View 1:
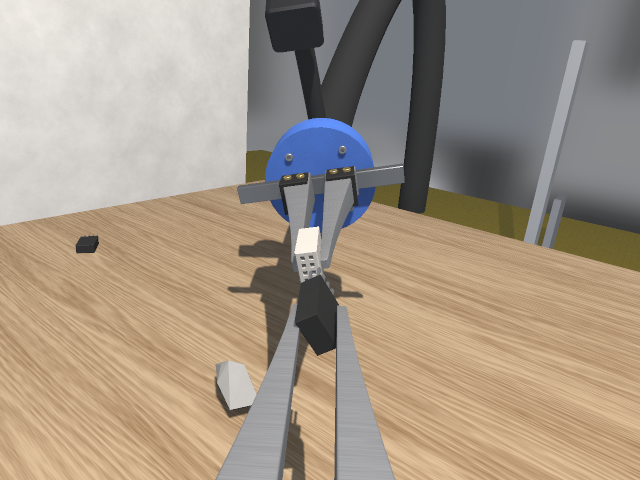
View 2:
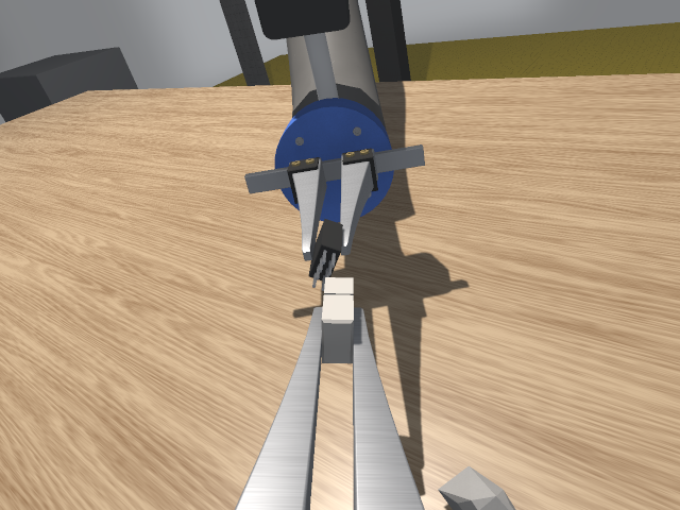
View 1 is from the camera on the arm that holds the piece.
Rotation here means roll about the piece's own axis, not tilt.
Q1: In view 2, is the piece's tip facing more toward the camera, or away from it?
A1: toward

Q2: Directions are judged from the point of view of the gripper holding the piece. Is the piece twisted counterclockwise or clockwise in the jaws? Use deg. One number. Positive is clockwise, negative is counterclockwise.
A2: -30

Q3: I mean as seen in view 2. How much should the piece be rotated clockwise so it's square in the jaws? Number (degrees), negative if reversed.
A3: -30

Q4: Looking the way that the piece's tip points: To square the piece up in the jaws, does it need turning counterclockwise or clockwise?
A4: clockwise

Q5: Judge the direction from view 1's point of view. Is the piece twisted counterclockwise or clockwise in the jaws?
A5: counterclockwise
